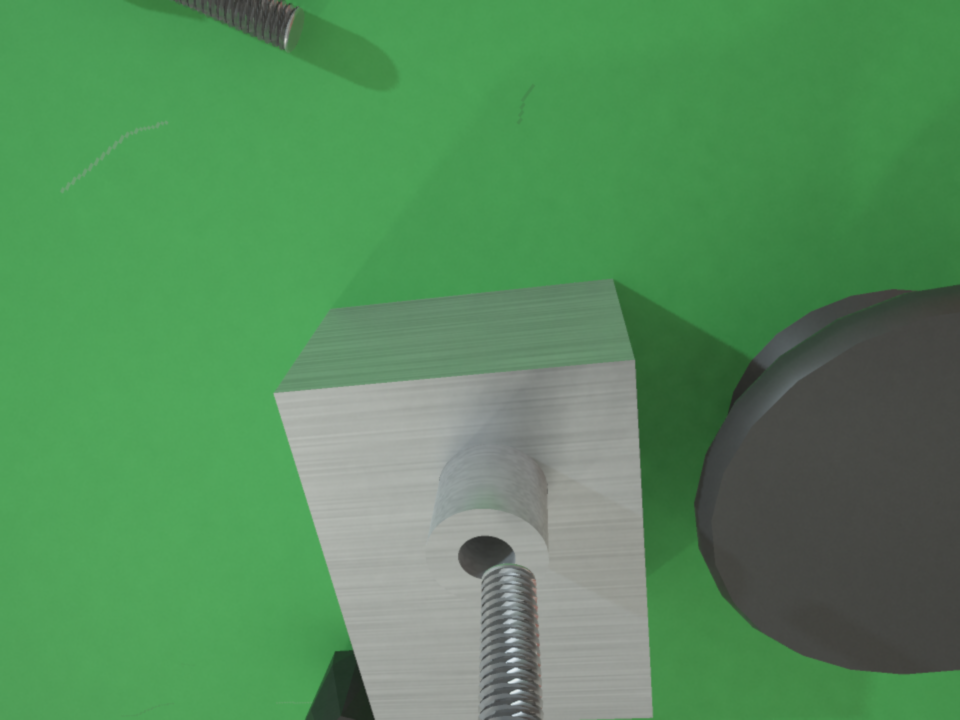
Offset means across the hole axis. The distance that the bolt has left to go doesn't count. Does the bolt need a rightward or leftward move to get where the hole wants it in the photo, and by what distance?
Leftward, 2.2 mm
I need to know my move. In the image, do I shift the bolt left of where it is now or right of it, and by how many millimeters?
Left of it, 2.2 mm
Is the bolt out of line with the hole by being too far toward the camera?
Yes
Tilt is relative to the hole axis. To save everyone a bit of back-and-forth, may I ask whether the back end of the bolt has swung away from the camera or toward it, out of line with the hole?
Away
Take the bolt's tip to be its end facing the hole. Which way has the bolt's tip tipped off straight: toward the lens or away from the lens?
Toward the lens, by 8°.
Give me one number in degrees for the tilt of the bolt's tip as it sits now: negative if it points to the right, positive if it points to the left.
+3°
